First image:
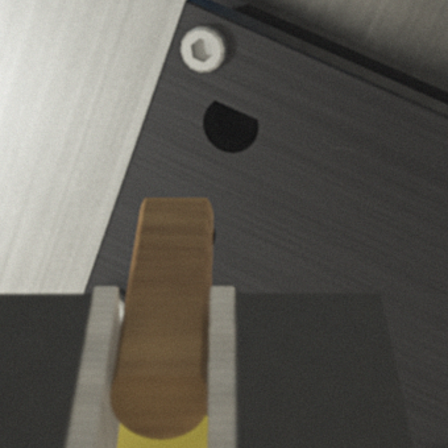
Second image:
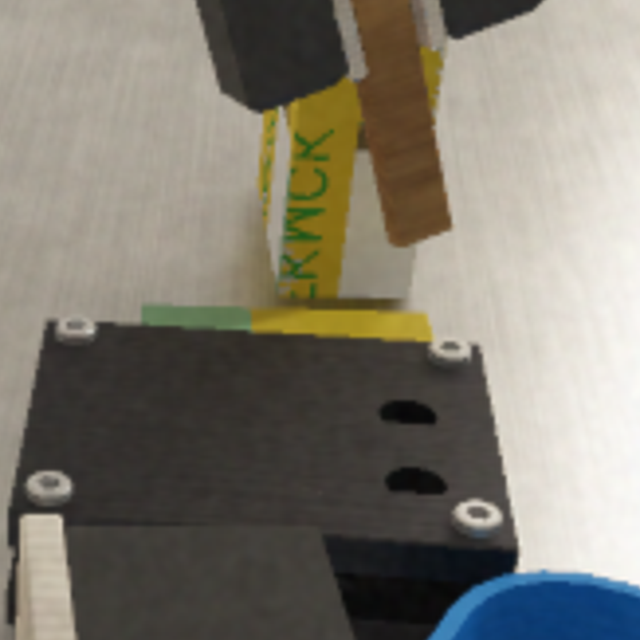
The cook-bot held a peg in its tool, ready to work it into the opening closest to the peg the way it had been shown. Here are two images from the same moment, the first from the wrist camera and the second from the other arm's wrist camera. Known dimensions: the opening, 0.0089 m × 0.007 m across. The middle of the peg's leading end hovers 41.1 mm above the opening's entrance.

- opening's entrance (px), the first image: (230, 125)
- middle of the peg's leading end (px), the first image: (176, 216)
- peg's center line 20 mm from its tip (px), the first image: (168, 300)
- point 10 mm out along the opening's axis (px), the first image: (212, 141)
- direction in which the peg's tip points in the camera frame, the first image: [0.00, -0.46, 0.89]
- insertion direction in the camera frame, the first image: [0.27, -0.35, 0.90]
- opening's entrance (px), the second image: (416, 483)
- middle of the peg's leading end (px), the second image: (419, 232)
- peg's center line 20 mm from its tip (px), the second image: (393, 96)
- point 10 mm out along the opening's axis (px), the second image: (425, 426)
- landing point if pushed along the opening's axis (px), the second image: (383, 484)
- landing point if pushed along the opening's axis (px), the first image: (260, 133)
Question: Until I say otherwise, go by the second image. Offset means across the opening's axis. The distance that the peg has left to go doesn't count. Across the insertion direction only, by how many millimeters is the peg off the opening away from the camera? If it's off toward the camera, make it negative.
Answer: -1.5 mm
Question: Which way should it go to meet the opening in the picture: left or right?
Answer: Right
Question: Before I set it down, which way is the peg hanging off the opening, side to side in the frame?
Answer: Left
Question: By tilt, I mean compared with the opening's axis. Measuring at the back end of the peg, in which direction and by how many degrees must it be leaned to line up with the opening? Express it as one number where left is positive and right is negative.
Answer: -17°
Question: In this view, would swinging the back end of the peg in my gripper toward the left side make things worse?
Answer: Yes
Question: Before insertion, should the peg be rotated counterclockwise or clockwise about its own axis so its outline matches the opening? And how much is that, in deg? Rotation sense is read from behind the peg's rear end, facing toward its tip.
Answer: 20° clockwise
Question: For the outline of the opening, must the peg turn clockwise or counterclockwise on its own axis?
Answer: clockwise
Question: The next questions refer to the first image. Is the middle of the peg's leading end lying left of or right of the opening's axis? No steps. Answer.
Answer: right
